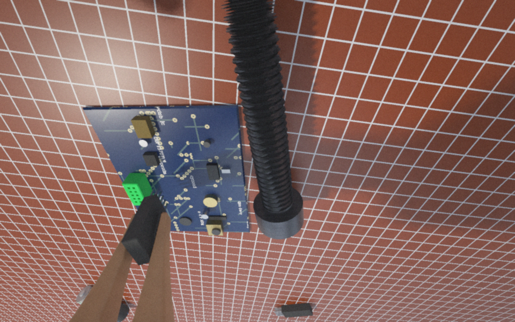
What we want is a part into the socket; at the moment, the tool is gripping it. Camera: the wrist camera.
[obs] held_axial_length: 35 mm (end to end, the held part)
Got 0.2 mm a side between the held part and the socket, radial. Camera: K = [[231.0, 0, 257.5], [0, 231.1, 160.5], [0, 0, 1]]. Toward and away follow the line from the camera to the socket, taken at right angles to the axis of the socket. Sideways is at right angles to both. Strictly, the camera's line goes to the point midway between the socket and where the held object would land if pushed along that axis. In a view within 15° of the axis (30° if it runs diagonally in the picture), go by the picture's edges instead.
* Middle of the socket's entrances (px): [134, 195]
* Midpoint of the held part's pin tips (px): [160, 196]
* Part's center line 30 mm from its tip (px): [141, 243]
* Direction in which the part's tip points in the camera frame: [-0.12, -0.48, 0.87]
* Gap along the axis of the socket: 1.1 mm
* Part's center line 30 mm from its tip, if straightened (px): [132, 251]
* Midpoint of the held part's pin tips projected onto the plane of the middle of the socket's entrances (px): [161, 195]

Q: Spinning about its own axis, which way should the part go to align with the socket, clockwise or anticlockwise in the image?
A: It should go clockwise.

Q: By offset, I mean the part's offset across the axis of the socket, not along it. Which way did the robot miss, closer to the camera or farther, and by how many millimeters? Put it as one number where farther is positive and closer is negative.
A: -8.9 mm

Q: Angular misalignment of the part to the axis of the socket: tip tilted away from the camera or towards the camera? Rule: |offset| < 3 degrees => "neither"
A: Away

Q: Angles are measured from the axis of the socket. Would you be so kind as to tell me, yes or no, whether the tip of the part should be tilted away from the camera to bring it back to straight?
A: No

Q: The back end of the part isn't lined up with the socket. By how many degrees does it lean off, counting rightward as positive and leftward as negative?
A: +2°

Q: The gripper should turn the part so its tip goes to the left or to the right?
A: So the tip goes to the right.

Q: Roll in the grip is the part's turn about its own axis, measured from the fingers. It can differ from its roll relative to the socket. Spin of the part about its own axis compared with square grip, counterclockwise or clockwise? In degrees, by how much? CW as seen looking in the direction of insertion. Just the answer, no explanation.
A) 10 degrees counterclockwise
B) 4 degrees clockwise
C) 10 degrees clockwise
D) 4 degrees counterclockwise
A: A
